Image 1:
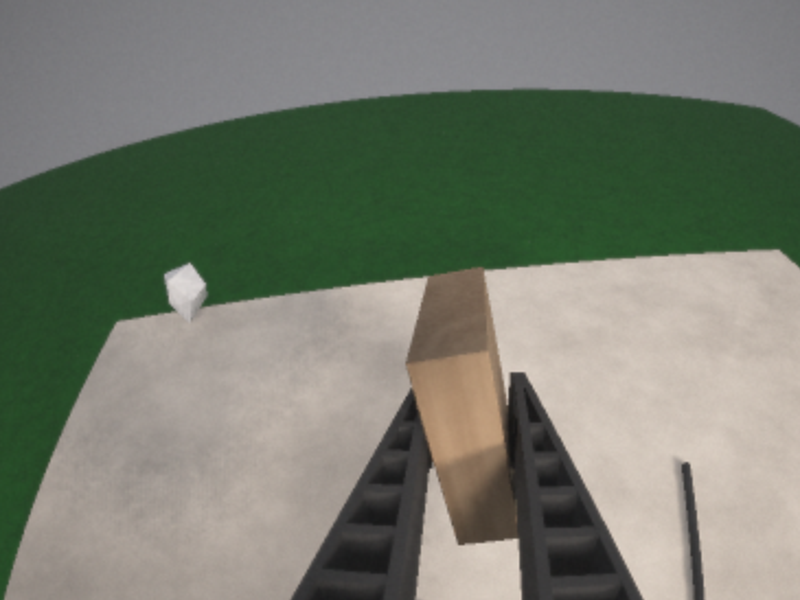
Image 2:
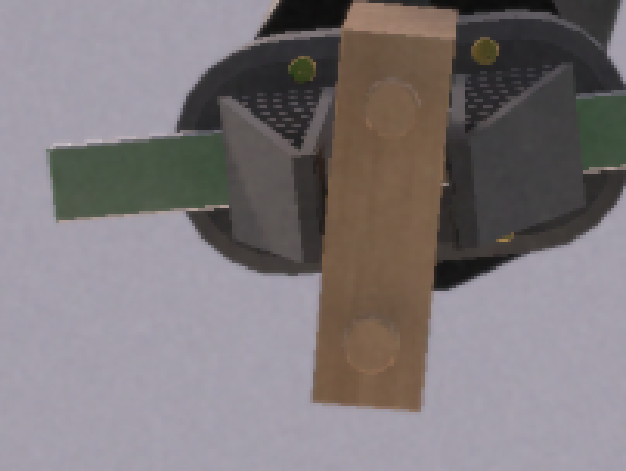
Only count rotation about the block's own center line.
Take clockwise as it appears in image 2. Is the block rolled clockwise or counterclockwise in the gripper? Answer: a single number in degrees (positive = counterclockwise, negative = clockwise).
-10.6
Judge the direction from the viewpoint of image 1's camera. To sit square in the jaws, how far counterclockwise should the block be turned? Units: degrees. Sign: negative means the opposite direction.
-10.6
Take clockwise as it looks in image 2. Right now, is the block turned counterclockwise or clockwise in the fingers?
Clockwise
